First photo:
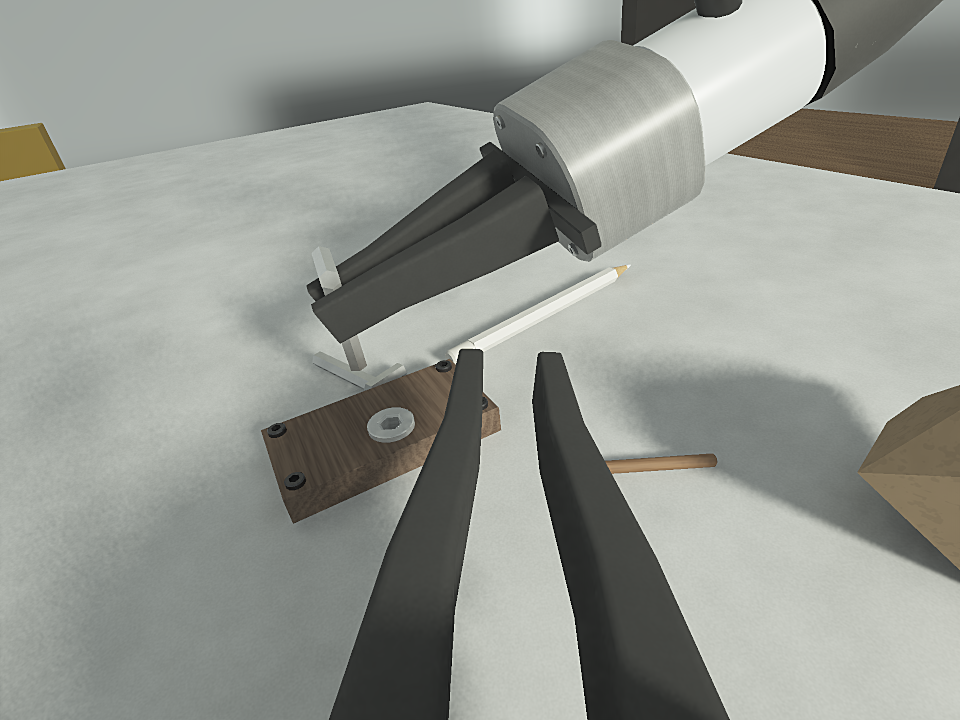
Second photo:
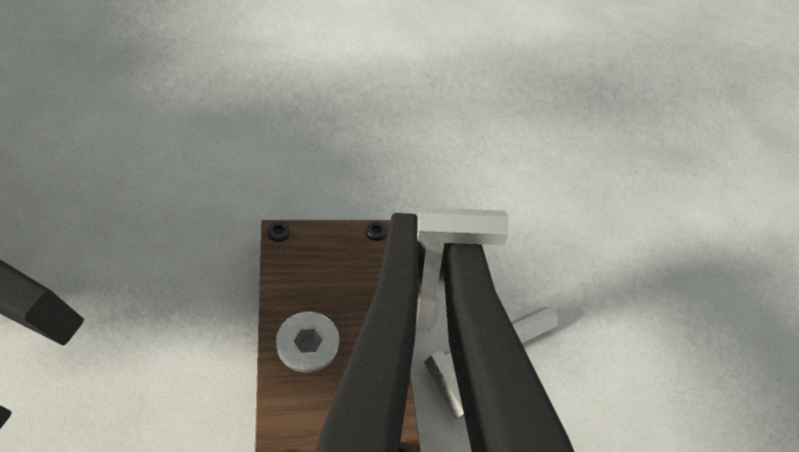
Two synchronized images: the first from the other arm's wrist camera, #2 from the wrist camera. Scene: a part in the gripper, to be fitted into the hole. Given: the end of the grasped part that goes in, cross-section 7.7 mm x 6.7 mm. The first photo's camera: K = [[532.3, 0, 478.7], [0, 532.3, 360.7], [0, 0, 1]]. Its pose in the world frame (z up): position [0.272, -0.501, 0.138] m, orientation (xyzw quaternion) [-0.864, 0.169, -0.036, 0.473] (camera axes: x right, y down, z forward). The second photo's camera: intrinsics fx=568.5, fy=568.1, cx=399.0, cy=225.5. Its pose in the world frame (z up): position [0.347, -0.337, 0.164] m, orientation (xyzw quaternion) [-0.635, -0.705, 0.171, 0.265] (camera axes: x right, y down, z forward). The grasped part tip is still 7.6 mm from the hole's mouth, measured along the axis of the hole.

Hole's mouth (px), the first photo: (390, 421)
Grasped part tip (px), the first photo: (358, 366)
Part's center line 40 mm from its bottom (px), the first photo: (331, 283)
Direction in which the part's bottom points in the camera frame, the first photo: [0.10, 0.75, 0.66]
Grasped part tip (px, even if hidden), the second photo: (423, 322)
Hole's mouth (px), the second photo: (308, 339)
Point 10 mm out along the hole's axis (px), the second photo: (309, 323)
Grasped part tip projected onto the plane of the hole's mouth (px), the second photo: (418, 333)
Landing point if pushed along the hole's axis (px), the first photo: (362, 381)
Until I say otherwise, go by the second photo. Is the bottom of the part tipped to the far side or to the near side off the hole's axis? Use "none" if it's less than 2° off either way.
none
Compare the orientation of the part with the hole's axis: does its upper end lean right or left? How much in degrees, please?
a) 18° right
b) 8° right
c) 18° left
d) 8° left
d
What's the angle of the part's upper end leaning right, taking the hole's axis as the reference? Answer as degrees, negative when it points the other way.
-8
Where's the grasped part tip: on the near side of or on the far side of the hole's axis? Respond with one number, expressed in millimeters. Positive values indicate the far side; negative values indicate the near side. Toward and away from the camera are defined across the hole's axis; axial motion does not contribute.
10
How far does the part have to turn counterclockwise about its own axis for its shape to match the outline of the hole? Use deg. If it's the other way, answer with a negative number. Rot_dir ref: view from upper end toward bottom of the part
9
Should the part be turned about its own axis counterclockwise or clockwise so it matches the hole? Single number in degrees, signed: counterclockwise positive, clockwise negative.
9
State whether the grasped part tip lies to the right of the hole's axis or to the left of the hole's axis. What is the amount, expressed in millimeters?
Right, 30 mm
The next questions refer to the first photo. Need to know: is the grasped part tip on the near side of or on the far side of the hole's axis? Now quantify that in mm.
Far side, 31 mm
